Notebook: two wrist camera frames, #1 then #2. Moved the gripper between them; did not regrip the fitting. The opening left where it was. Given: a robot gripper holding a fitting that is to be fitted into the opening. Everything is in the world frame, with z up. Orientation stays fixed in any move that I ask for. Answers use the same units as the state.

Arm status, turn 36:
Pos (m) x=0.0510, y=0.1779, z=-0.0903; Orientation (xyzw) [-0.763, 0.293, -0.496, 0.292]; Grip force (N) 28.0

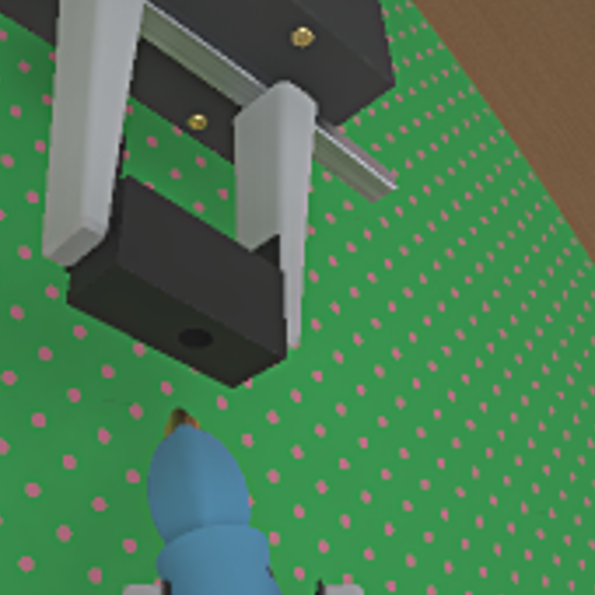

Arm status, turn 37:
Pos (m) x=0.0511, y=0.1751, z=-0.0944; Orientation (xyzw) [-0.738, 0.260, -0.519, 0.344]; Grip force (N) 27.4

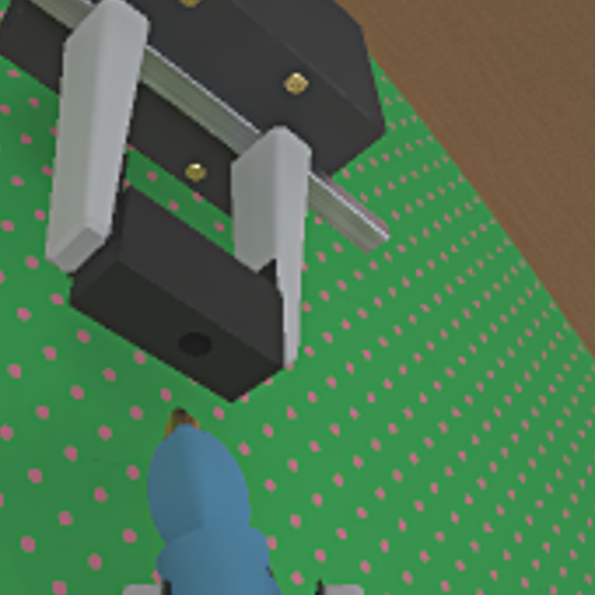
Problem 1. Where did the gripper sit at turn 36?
x=0.0510, y=0.1779, z=-0.0903

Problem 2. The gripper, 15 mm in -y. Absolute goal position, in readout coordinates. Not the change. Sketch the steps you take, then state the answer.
Now at x=0.0511, y=0.1751, z=-0.0944
Move by x=0.0000, y=-0.0150, z=0.0000
x: 0.0511 + 0.0000 = 0.0511
y: 0.1751 - 0.0150 = 0.1601
z: -0.0944 + 0.0000 = -0.0944
Answer: x=0.0511, y=0.1601, z=-0.0944
